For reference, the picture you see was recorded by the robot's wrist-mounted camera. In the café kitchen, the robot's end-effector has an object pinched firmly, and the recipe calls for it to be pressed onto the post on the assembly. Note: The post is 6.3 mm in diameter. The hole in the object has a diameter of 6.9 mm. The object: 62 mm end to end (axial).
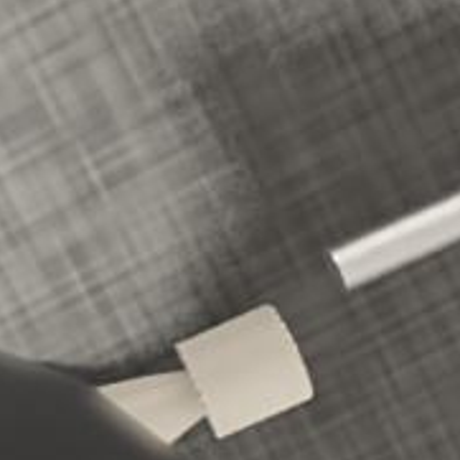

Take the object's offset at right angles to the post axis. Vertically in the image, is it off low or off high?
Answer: Low
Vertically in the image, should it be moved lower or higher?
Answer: Higher
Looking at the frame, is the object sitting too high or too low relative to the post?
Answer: Too low
